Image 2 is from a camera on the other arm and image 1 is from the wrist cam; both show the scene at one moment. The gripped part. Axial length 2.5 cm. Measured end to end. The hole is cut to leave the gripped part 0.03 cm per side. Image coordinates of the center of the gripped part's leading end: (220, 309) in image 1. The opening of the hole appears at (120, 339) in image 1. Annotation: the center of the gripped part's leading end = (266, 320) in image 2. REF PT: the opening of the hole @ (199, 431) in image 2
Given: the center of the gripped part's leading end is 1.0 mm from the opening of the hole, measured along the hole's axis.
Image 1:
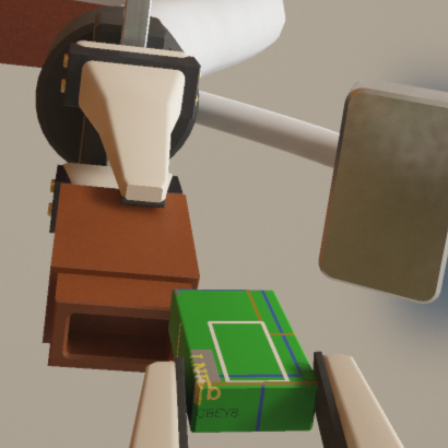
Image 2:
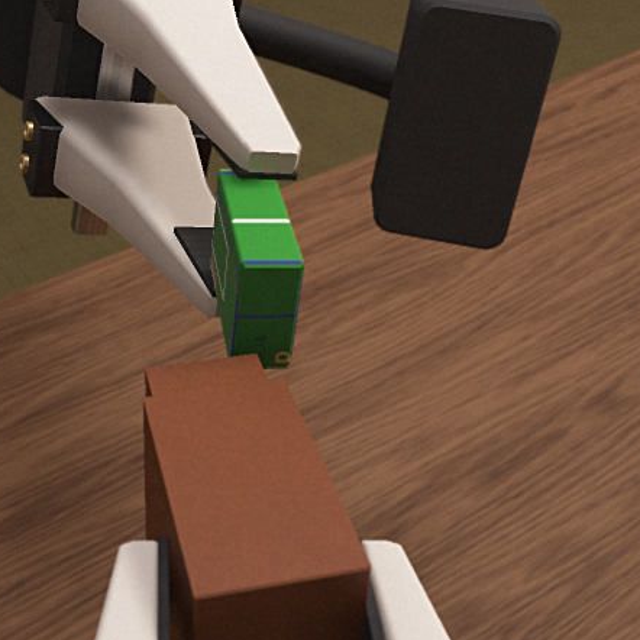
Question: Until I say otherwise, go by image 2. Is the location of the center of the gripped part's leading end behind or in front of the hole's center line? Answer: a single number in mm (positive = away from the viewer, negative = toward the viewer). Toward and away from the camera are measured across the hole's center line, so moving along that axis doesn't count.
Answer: -13
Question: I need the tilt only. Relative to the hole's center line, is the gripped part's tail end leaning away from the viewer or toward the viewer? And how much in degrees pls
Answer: toward, 0.4 degrees
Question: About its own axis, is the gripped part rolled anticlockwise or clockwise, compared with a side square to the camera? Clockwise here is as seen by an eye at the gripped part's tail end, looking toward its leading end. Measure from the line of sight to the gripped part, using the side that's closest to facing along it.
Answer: anticlockwise
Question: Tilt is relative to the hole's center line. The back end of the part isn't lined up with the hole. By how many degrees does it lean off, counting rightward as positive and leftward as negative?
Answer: +7.5°
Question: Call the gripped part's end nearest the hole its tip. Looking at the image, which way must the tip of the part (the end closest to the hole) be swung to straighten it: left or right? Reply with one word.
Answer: right
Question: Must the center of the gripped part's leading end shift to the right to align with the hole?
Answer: no
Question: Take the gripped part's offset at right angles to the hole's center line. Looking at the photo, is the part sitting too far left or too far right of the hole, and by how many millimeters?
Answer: Too far right, 14 mm
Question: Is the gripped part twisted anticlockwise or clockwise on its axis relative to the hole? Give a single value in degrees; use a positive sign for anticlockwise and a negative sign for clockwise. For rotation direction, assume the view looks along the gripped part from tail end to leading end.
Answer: 2.7
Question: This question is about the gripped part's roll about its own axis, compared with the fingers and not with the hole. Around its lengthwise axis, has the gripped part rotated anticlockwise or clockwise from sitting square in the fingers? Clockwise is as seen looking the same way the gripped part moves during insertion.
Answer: clockwise
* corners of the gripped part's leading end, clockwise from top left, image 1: (174, 290), (270, 291), (265, 327), (171, 327)
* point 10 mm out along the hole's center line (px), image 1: (121, 383)
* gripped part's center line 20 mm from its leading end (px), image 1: (248, 387)
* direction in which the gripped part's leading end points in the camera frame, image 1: [-0.11, -0.25, 0.96]
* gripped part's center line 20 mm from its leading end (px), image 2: (245, 235)
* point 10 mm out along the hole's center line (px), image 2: (184, 383)
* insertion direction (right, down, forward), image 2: [0.18, 0.42, -0.89]
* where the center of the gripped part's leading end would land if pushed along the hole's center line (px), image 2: (269, 324)
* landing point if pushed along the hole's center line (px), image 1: (220, 305)
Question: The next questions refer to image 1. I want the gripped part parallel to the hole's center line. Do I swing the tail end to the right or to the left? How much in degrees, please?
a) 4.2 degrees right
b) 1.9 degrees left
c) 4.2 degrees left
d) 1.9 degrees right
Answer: c
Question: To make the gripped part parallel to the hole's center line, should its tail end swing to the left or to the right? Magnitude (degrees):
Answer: left, 4.2 degrees
